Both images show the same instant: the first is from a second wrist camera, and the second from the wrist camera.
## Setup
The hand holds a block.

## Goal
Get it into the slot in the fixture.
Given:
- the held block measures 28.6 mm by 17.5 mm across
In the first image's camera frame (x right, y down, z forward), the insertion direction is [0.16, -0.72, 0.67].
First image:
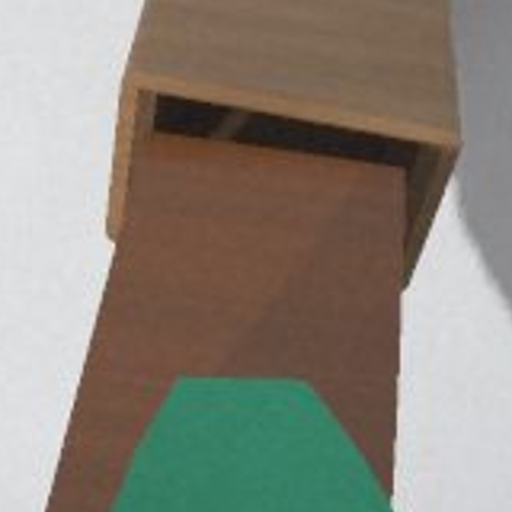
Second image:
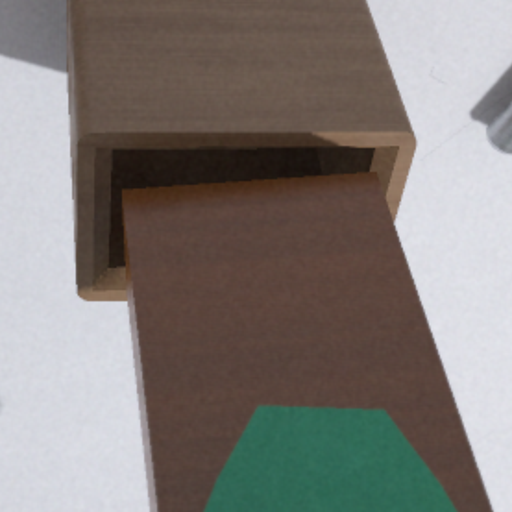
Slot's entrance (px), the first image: [274, 191]
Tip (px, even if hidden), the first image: [268, 202]
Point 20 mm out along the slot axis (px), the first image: [259, 321]
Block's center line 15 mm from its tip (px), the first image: [253, 300]
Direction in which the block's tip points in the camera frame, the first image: [0.18, -0.73, 0.66]
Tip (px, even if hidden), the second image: [246, 233]
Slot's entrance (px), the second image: [239, 221]
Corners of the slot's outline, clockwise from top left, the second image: [112, 160], [379, 159], [349, 274], [109, 279]
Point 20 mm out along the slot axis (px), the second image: [263, 352]
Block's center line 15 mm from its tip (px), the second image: [266, 329]
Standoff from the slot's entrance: 2.1 mm
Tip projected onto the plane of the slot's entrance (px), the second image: [244, 221]
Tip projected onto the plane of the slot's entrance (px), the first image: [269, 190]
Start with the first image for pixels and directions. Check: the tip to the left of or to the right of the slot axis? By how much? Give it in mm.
0.6 mm left
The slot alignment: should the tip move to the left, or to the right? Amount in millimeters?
0.6 mm right
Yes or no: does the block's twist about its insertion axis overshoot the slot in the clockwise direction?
No
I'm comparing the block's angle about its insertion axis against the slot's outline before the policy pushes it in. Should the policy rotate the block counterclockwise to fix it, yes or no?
No.
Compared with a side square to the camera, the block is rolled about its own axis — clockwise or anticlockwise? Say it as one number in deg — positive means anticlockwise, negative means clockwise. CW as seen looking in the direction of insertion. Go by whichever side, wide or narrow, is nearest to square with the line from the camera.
-0.1
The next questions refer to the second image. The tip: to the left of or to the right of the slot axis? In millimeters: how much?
0.6 mm right
